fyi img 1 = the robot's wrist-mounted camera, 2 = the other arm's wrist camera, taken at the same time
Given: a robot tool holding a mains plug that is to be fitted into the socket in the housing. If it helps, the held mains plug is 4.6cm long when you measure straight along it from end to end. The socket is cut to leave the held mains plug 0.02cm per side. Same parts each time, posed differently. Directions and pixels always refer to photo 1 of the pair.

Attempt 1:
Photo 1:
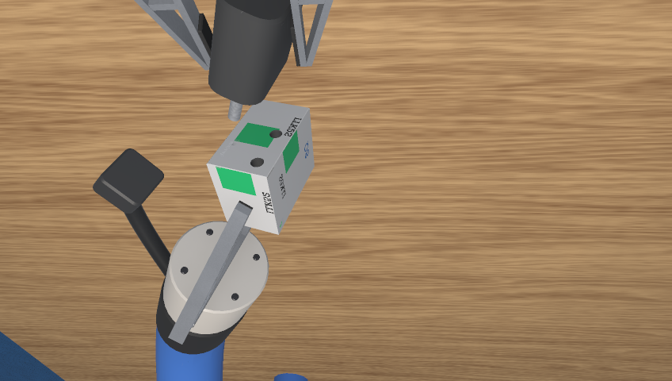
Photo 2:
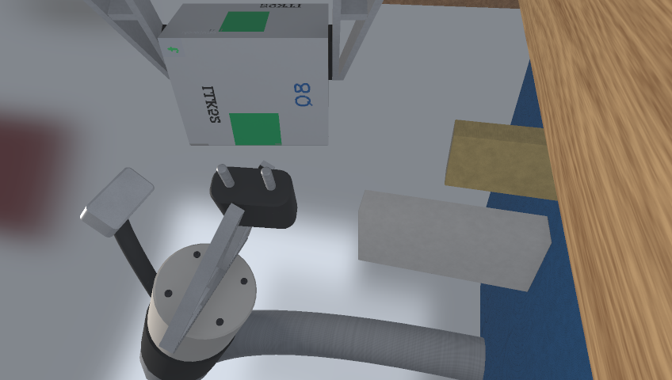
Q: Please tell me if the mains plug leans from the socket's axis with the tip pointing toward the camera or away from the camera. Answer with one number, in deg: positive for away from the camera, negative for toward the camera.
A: 11
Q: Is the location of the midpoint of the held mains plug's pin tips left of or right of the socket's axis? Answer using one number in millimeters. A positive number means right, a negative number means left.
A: -5.2
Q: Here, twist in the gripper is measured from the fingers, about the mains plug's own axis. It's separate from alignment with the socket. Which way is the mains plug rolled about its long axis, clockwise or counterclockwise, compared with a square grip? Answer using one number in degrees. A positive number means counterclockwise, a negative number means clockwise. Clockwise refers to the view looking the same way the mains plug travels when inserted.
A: -16
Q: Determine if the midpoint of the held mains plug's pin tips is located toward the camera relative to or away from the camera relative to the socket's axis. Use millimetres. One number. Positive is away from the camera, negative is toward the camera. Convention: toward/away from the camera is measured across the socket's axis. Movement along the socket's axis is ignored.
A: -1.3
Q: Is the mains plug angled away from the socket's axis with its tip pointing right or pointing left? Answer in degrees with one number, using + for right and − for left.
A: -18
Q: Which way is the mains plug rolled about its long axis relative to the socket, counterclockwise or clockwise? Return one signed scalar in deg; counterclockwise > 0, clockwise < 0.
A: 5
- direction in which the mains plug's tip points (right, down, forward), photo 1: [-0.31, 0.56, 0.77]

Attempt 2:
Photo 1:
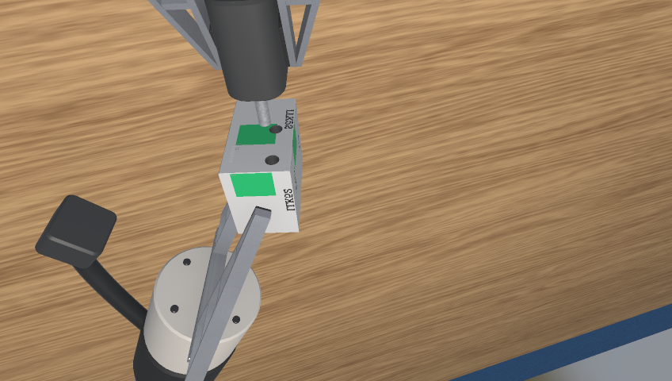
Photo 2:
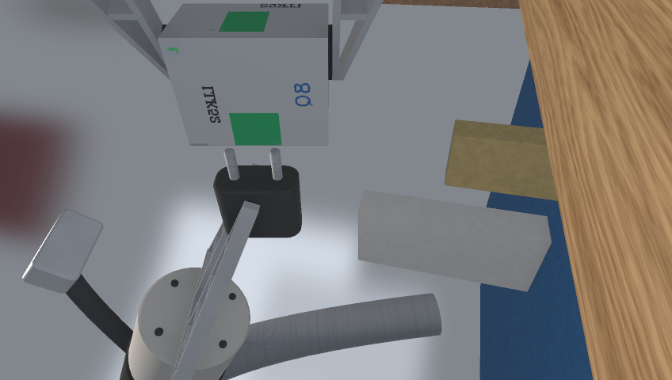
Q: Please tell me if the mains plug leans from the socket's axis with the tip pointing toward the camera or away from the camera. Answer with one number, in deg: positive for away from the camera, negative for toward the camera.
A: 0
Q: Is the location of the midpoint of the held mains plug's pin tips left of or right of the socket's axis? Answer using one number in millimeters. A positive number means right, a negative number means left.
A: 0.0
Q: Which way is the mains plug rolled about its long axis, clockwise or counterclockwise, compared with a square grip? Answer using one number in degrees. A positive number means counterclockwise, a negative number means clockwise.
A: 0
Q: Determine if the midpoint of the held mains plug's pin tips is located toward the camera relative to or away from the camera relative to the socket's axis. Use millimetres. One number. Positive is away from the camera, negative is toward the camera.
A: 0.0
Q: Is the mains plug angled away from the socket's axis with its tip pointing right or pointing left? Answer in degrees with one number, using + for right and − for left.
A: 0
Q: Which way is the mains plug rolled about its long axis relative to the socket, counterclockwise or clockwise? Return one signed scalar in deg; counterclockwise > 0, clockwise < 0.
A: 0
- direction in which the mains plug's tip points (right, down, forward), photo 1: [0.03, 0.67, 0.74]

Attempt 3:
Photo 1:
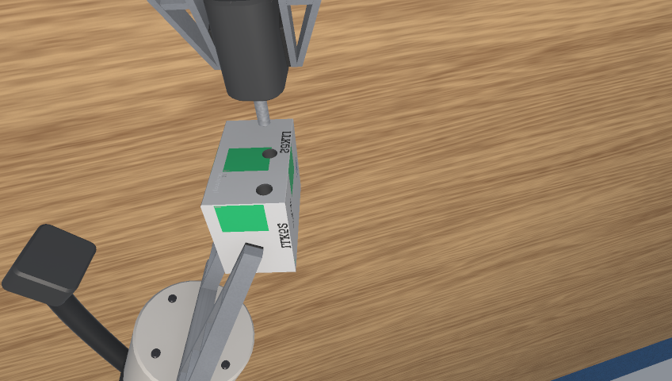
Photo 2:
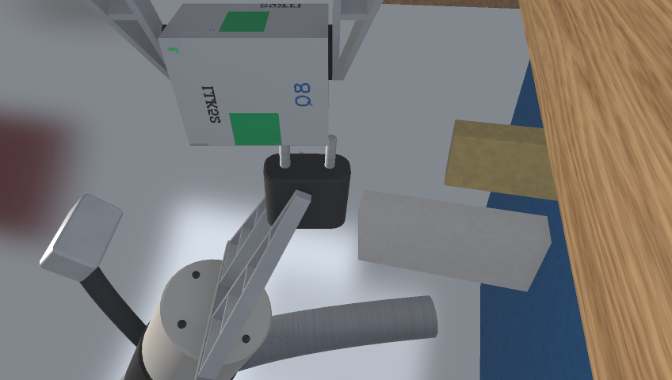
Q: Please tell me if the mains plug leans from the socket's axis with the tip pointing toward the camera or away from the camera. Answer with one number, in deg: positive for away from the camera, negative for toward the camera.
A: 3
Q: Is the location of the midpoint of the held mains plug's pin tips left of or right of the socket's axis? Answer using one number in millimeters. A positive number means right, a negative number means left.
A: 4.2
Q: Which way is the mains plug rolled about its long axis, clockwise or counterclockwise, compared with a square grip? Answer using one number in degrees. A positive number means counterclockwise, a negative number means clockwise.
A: -3
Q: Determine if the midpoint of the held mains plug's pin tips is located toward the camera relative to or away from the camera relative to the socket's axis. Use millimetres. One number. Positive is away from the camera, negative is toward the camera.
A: 23.3
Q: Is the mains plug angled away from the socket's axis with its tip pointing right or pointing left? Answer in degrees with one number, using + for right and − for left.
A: 1
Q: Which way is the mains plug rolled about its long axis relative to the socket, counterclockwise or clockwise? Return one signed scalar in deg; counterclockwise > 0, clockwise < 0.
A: -3
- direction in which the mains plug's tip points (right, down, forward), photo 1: [0.03, 0.67, 0.74]

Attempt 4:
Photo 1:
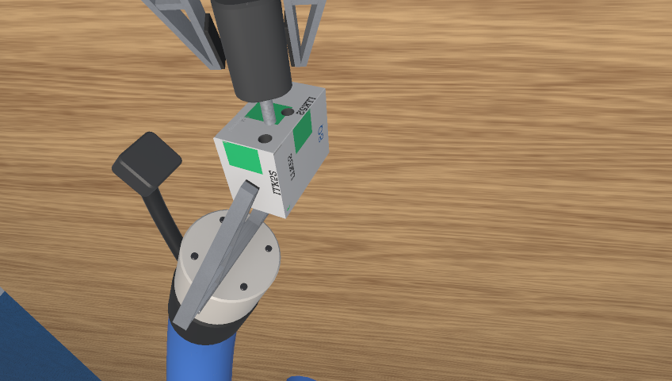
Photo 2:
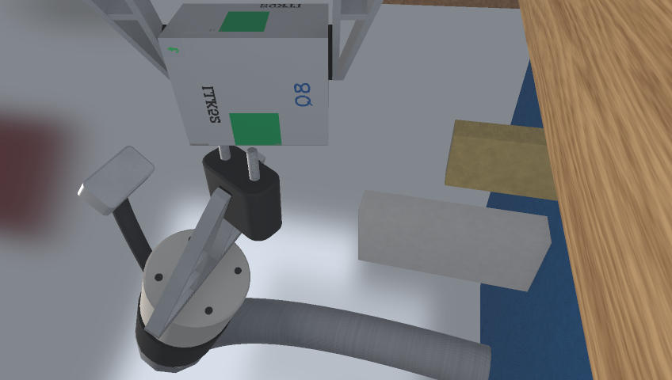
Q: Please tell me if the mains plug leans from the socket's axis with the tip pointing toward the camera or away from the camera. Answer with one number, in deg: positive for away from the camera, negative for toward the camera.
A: 3
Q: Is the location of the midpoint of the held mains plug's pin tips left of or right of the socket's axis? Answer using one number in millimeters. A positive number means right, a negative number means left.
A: -3.2
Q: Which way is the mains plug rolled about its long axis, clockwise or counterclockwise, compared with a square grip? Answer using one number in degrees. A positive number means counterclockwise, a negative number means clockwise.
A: 16
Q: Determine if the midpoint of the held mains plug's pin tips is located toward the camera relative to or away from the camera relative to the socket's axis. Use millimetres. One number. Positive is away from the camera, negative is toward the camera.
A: -4.8
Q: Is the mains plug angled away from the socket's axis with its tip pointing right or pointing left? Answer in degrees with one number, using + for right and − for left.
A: 1
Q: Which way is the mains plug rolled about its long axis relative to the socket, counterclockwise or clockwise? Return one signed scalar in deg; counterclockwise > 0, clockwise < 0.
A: 40
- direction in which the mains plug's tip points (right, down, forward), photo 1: [0.04, 0.65, 0.76]
